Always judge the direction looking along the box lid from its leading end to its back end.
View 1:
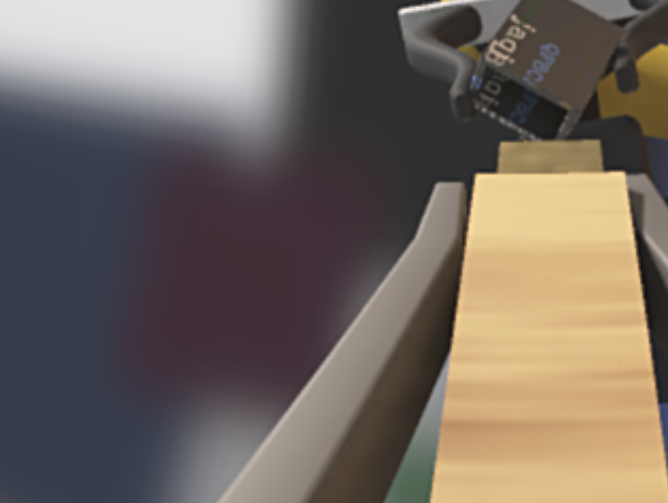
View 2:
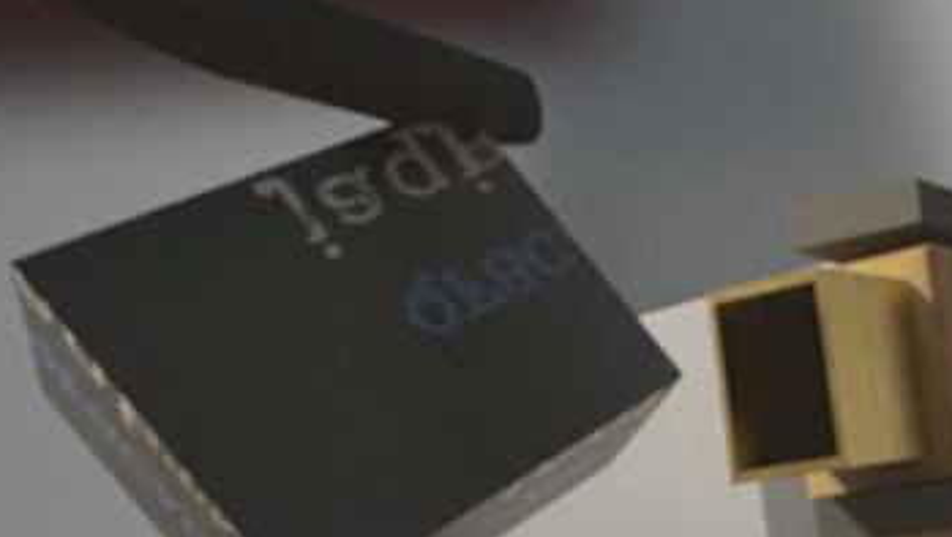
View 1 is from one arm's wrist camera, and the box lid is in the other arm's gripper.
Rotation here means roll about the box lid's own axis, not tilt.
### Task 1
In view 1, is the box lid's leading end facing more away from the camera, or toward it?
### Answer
toward
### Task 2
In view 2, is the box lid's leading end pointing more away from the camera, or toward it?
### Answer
away
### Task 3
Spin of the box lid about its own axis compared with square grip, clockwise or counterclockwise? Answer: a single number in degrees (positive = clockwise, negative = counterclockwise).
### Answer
26
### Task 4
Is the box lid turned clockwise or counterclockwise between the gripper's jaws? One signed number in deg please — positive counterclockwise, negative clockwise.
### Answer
-26
